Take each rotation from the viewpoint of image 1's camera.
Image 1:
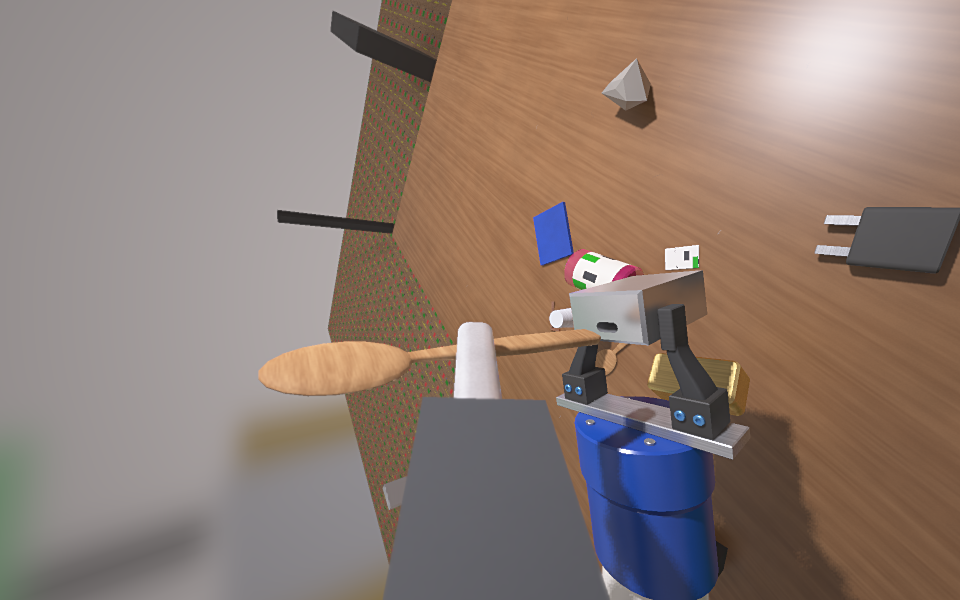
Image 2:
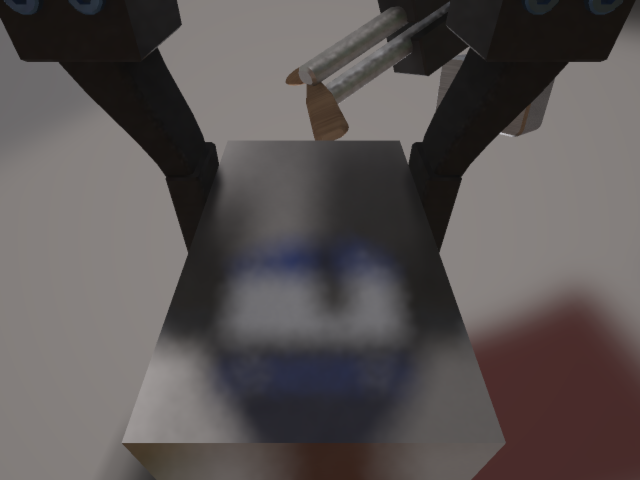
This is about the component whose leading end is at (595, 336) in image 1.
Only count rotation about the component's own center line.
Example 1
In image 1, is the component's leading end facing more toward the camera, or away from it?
Away
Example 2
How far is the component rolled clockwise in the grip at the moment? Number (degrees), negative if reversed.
0
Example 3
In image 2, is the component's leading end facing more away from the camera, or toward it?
Toward
